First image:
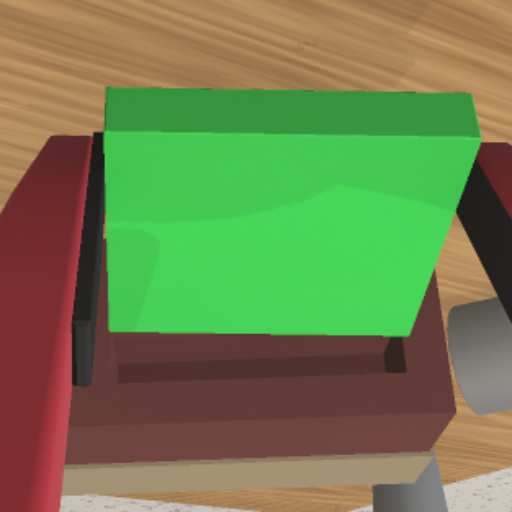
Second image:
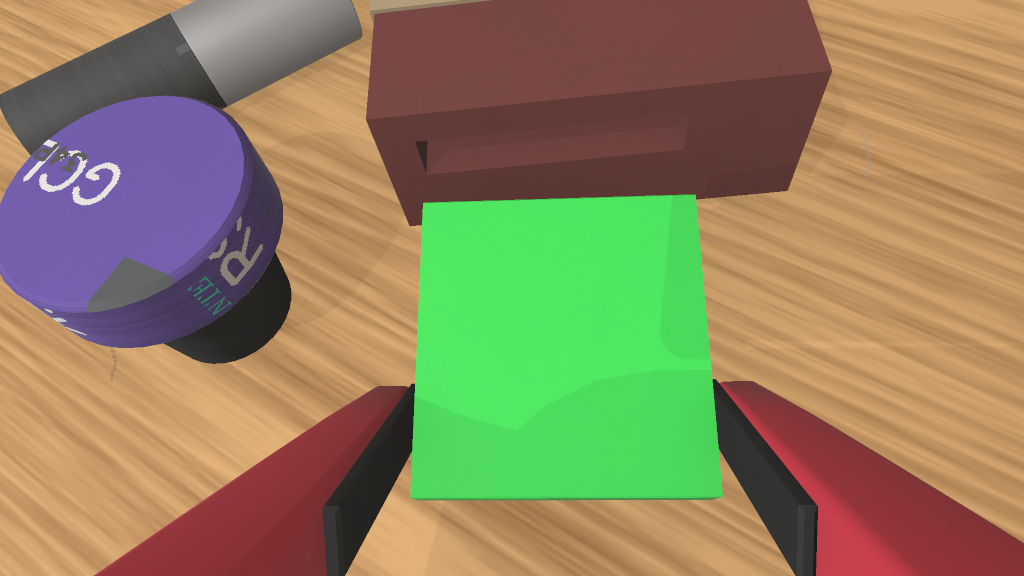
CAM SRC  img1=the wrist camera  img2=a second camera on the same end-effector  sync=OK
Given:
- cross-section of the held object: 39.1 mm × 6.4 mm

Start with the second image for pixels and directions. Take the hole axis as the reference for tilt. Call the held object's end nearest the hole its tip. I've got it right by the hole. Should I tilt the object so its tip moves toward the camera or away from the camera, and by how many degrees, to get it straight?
Tip away from the camera, 10°

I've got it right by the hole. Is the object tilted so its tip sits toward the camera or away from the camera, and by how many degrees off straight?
Tip toward the camera, 10°

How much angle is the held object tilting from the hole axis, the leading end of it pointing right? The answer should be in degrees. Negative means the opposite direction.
3

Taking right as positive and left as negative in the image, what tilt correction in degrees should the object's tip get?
-3°

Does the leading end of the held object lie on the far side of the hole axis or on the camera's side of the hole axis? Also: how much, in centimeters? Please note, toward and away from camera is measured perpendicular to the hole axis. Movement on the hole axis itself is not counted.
Far side, 0.2 cm

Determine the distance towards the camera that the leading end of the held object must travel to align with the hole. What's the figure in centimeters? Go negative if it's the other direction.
0.2

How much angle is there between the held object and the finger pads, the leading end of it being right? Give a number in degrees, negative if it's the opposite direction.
0

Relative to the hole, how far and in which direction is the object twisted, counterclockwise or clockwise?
It's twisted 2° clockwise.

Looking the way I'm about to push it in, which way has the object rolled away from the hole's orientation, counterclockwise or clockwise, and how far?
Clockwise, 2°.

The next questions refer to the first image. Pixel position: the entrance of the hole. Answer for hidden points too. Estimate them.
(256, 350)

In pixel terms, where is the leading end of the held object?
(258, 313)

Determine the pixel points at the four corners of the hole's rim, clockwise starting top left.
(110, 328), (399, 317), (406, 372), (110, 383)

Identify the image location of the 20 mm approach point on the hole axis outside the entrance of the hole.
(262, 299)

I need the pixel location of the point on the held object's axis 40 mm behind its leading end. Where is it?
(289, 120)

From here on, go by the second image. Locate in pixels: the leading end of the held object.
(557, 207)

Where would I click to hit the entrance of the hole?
(551, 145)

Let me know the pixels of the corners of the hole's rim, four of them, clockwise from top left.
(415, 141), (689, 113), (683, 149), (426, 174)

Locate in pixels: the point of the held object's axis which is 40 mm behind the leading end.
(564, 487)

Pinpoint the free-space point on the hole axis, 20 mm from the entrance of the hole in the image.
(561, 256)

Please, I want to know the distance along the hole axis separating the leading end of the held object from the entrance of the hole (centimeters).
1.0 cm

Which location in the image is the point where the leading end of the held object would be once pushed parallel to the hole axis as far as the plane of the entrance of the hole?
(553, 152)

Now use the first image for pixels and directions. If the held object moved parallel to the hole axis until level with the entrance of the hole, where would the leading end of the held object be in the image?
(255, 338)

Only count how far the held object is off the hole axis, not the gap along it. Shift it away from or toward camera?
Toward

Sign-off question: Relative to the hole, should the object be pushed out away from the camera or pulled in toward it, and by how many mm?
In toward the camera, 2 mm

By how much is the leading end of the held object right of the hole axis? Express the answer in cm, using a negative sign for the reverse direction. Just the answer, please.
0.0

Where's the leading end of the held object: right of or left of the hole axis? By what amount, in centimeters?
0.0 cm
